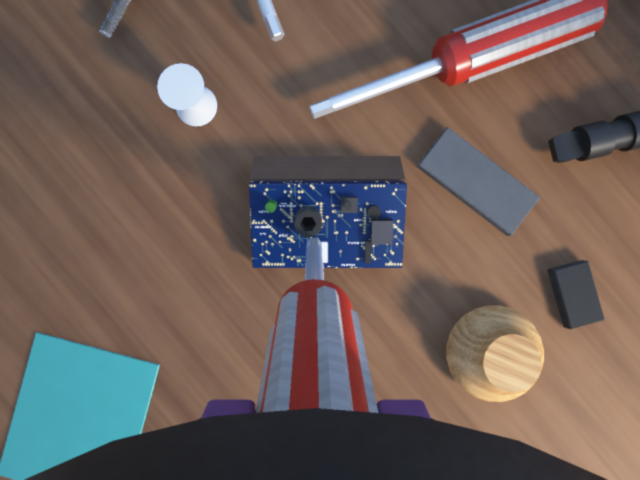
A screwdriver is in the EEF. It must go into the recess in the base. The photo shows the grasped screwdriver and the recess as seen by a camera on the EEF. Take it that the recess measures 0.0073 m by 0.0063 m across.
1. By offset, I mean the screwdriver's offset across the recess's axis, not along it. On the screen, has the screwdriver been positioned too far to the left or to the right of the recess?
It has been positioned too far to the right.
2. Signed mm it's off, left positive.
-3.0 mm
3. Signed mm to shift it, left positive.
3.0 mm
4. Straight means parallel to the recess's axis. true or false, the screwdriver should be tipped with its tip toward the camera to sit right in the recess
false
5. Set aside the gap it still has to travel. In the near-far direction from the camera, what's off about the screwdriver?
It's too far from the camera.
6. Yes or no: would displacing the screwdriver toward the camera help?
Yes
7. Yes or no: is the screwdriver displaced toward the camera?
No
